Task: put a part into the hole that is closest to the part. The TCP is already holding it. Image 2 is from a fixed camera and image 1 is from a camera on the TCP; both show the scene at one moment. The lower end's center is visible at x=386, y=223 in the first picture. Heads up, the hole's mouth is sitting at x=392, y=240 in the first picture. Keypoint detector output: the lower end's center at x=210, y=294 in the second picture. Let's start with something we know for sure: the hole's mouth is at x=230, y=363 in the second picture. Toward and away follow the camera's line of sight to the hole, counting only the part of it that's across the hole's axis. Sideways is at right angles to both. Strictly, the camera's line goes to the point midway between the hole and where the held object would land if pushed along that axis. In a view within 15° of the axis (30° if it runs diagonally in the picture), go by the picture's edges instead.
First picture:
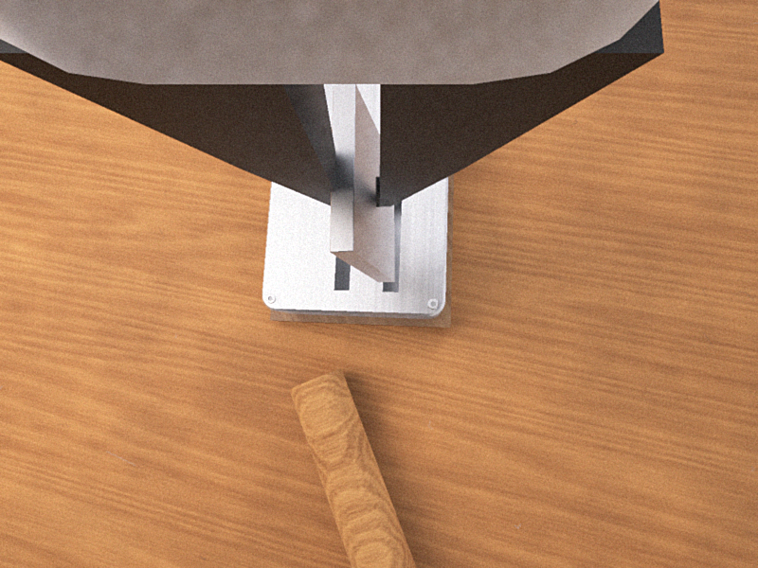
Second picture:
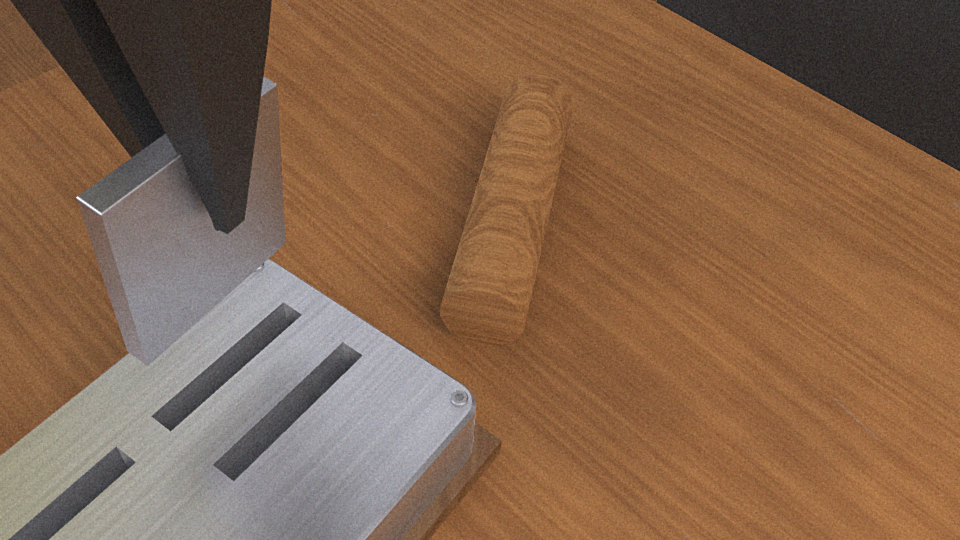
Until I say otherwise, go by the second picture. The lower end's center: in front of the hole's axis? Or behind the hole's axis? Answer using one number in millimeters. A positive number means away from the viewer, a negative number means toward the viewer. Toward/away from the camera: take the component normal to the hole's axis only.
0

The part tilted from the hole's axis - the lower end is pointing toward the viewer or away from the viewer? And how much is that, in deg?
Away, 6°

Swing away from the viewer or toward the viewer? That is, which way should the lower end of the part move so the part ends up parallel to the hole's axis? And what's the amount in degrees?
Toward, 6°

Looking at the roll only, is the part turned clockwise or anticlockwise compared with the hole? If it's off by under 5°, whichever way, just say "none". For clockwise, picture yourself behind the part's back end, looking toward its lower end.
none

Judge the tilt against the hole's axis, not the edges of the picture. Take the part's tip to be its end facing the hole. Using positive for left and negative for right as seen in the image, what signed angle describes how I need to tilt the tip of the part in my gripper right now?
-3°
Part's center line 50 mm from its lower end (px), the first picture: x=348, y=173
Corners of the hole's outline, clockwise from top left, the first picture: x=386, y=190, x=402, y=190, x=398, y=292, x=382, y=291
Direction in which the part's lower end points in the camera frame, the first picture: [0.23, 0.14, 0.96]
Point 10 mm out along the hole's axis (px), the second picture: x=224, y=341
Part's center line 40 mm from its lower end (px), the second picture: x=192, y=187
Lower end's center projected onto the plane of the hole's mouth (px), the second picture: x=230, y=363
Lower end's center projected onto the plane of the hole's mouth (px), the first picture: x=392, y=240
